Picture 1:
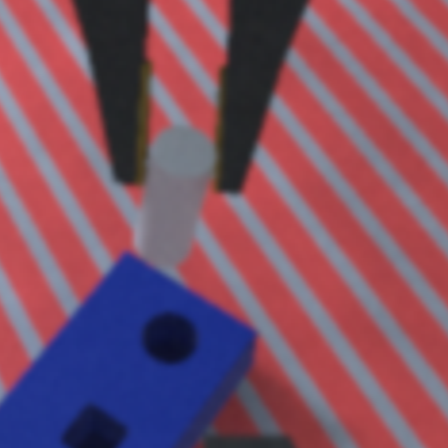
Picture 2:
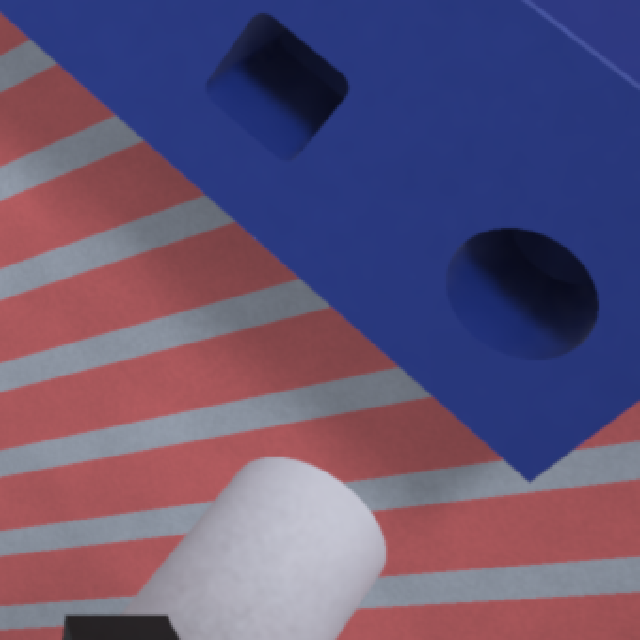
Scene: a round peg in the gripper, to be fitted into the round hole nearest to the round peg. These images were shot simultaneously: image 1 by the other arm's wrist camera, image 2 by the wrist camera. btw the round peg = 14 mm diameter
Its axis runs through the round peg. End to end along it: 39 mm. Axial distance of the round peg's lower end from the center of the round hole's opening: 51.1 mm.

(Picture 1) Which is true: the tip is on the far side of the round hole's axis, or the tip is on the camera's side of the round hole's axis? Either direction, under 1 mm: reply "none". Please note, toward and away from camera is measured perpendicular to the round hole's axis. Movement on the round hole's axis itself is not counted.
none
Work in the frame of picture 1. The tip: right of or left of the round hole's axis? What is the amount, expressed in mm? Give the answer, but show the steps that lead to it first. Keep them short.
Tip at (162, 242), round hole at (169, 337)
Gap along the axis ≈ 51.1 mm
Pushed straight in, it lands at (161, 336)
Its miss has a component of 8.0 px left
Scale that way ≈ 3.64 px/mm
Offset = 8.0 / 3.64 = 2.2 mm
Final answer: 2.2 mm left
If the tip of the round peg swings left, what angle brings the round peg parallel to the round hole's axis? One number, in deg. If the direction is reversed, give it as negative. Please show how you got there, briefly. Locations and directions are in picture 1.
Tip at (162, 242)
30 mm back along its center line: (178, 174)
If it were straight, that would be at (163, 173)
The difference has a component of 15.1 px right
At about 4.47 px/mm, that's 15.1 / 4.47 = 3.4 mm
Its tail end leans asin(3.4 / 30) = 7° that way, so its tip points left
Final answer: -7
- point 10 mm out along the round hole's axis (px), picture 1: (170, 321)
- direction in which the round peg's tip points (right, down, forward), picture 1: [-0.02, 0.62, 0.78]
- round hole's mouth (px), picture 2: (519, 294)
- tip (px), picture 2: (306, 524)
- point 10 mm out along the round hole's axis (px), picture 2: (484, 334)
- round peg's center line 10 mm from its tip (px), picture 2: (249, 599)
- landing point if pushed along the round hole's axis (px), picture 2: (523, 277)
